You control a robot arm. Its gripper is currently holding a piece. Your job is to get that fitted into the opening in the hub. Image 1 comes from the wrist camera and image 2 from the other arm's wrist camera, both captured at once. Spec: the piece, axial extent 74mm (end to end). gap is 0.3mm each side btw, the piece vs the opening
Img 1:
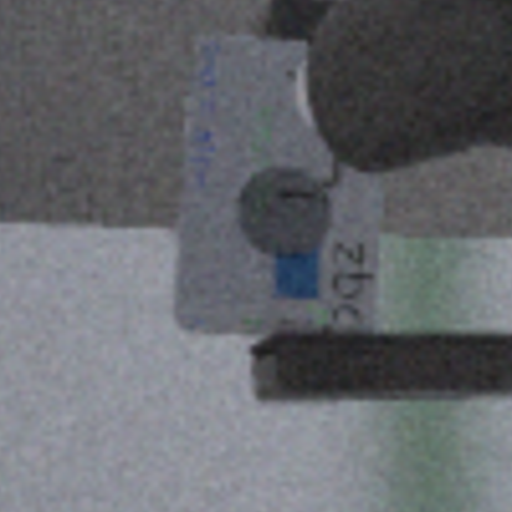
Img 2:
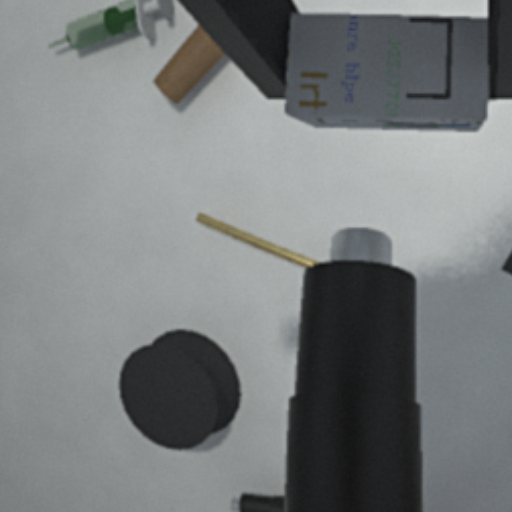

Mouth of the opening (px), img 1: [284, 211]
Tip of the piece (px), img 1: [335, 96]
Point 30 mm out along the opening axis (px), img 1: [290, 139]
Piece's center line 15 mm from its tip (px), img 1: [423, 65]
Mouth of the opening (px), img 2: [414, 125]
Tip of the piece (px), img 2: [361, 239]
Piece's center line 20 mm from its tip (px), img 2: [356, 362]
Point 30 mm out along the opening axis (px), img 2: [410, 304]
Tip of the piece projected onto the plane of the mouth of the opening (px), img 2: [364, 121]
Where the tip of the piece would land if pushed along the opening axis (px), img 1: [326, 145]
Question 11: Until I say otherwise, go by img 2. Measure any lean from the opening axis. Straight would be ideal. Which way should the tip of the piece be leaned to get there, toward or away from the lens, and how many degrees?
Toward the lens, 30°
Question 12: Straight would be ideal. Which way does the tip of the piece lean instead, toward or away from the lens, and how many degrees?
Away from the lens, 30°
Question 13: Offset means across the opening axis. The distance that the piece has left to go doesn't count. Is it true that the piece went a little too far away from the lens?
No
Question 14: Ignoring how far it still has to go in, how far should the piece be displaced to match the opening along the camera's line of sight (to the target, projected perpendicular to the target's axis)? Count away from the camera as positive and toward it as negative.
+3.5 mm
